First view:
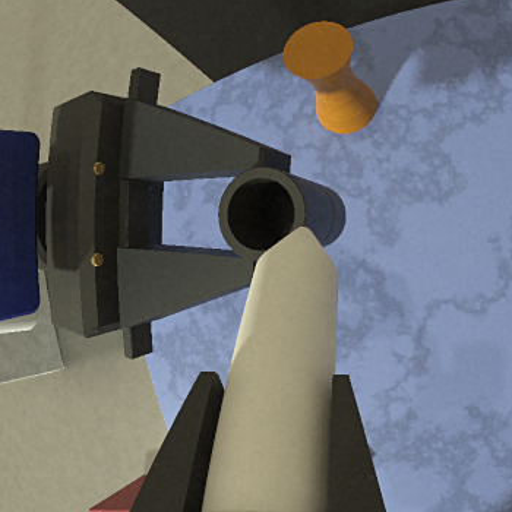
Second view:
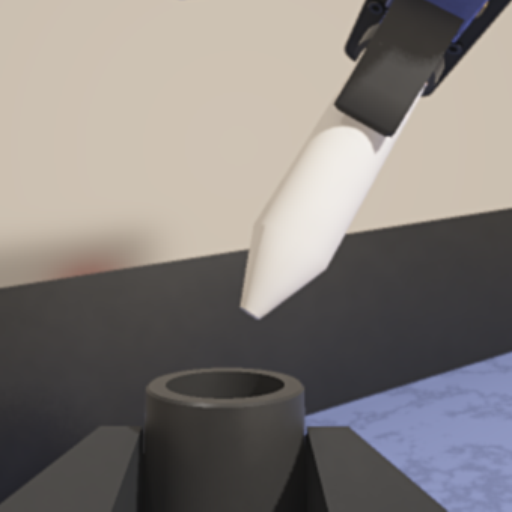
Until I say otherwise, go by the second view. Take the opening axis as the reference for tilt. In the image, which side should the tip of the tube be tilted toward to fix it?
Right

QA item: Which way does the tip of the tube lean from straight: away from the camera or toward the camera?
The tip leans 12.0° toward the camera.

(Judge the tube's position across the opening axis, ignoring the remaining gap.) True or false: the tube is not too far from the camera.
False

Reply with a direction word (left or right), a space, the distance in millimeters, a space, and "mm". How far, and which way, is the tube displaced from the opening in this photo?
right 4.4 mm

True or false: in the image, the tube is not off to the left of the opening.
True
